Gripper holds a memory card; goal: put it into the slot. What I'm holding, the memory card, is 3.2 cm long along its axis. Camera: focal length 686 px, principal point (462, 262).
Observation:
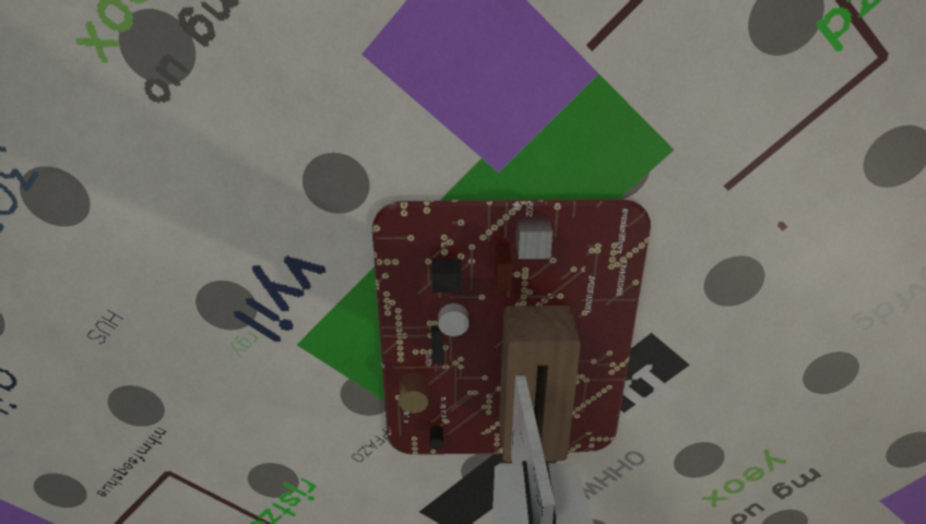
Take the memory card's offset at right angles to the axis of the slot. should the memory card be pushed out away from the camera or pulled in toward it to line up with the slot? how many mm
pushed out away from the camera, 7 mm
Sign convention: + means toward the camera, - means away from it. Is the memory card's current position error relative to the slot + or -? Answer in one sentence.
The error is +.
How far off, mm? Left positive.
5 mm
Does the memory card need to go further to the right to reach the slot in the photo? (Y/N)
Y
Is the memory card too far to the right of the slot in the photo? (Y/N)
N
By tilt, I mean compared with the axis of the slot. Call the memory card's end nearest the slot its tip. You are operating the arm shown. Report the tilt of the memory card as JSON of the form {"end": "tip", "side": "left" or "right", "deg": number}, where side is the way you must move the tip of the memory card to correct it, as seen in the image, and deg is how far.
{"end": "tip", "side": "right", "deg": 3}
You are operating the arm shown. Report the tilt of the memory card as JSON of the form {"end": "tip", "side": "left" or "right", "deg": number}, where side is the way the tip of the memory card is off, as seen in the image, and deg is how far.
{"end": "tip", "side": "left", "deg": 3}
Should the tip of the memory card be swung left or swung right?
It should be swung right.
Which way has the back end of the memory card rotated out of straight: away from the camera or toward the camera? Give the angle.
Away from the camera, 3°
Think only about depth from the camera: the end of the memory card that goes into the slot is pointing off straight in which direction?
Toward the camera
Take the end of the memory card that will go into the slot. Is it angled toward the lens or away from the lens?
Toward the lens
